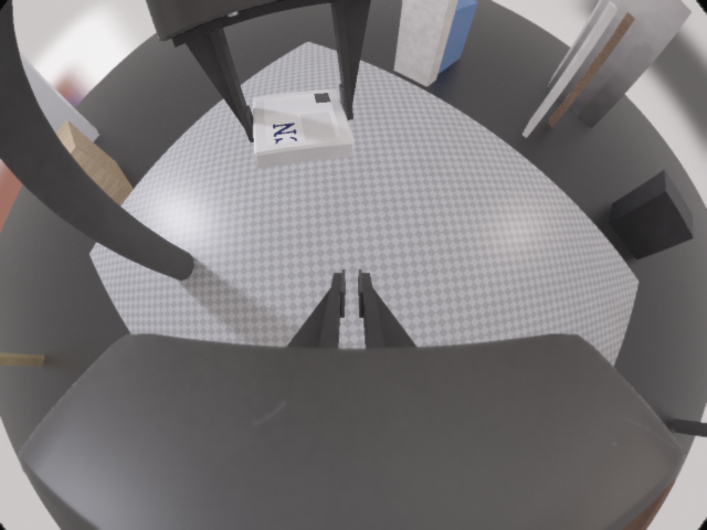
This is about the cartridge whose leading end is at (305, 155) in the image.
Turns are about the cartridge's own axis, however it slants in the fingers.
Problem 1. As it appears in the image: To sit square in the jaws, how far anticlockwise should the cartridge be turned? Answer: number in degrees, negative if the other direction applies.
+9.2
